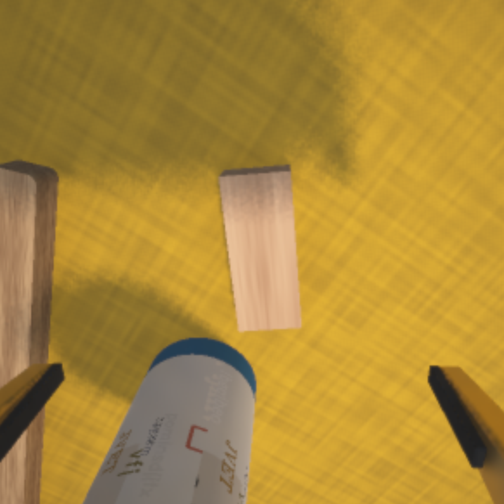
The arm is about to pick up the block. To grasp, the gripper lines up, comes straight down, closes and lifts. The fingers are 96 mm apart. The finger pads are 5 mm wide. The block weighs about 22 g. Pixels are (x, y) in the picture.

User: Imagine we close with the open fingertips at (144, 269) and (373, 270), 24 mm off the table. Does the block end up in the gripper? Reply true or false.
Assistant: false
